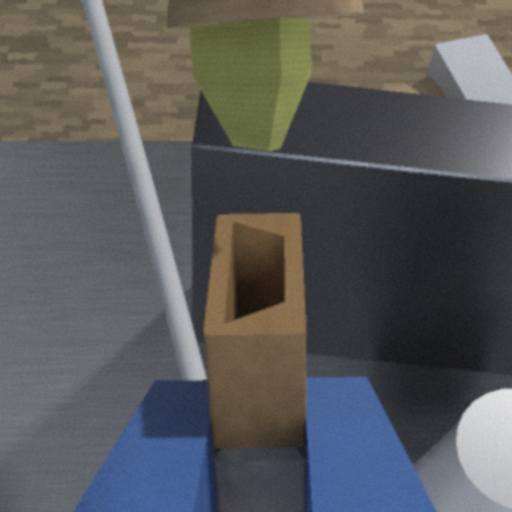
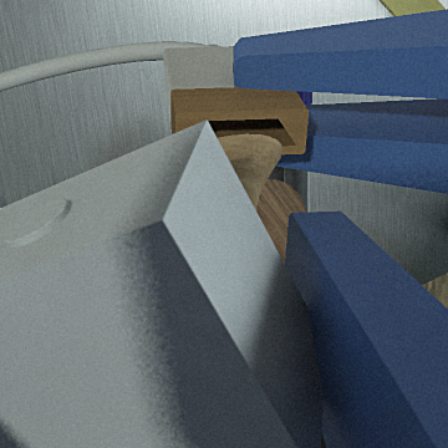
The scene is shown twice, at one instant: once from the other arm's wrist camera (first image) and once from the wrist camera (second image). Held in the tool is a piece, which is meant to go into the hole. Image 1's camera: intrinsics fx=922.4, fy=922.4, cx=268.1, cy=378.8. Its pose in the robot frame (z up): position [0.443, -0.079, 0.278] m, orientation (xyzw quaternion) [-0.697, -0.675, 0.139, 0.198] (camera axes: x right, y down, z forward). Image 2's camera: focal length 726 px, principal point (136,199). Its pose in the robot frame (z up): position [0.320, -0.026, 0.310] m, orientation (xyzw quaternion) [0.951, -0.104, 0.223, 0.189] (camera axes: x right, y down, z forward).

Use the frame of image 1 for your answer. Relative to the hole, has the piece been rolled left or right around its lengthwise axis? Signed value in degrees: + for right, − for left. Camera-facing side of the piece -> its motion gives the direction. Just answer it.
+28
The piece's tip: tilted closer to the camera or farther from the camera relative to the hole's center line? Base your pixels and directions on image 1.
closer
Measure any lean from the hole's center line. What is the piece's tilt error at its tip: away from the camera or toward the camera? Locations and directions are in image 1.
The tip is off by 16° toward the camera.
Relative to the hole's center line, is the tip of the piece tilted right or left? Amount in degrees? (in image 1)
1° right
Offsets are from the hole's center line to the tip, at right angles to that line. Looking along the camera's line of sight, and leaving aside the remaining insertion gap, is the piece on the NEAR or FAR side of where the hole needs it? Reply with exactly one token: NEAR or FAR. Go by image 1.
FAR
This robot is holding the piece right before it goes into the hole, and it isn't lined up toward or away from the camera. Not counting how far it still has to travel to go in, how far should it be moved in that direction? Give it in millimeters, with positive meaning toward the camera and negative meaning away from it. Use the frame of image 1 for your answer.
+9 mm
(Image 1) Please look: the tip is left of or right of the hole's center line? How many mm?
1 mm right
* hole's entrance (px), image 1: (256,267)
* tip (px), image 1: (259,147)
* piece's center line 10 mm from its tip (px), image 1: (254,41)
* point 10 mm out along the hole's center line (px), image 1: (253,170)
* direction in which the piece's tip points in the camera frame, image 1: [0.04, 0.94, 0.34]
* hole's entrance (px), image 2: (241,133)
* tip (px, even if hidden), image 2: (194,152)
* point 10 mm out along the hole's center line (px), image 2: (249,156)
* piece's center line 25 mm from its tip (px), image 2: (163,226)
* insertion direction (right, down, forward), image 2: [-0.02, -0.47, 0.88]
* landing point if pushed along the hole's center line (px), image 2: (190,133)
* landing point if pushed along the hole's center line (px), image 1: (261,225)
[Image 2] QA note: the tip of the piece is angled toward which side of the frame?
Right
